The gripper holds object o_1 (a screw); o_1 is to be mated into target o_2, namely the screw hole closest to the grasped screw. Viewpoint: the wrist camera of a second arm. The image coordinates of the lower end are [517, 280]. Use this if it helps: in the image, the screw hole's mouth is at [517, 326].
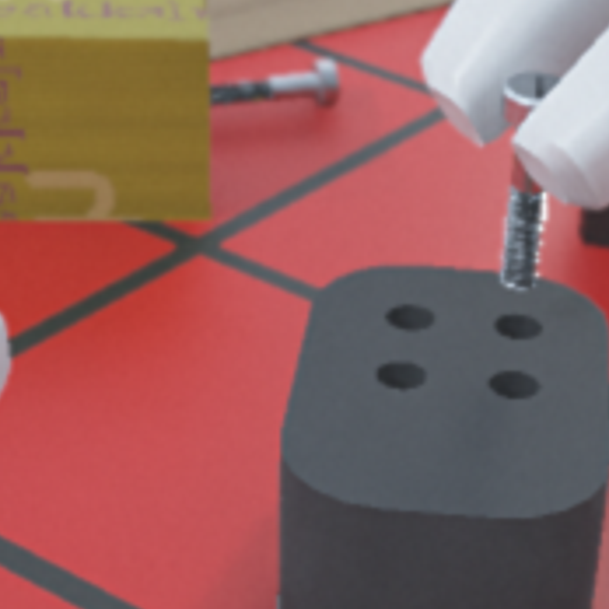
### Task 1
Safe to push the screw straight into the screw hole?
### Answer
Yes. It's lined up and straight, so push it straight in.
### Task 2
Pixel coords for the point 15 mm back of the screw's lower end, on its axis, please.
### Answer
[536, 114]
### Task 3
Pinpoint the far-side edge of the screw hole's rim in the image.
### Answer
[518, 314]
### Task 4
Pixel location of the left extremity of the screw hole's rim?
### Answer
[493, 324]
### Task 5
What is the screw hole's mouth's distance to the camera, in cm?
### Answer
15.8 cm
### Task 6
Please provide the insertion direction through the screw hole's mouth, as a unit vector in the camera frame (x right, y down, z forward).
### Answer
[-0.10, 0.83, 0.55]
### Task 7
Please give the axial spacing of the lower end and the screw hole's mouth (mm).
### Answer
5 mm
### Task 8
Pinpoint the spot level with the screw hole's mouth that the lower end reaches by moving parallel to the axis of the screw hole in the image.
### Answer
[513, 328]
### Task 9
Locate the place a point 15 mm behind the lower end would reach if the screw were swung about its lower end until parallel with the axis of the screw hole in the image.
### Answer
[533, 112]
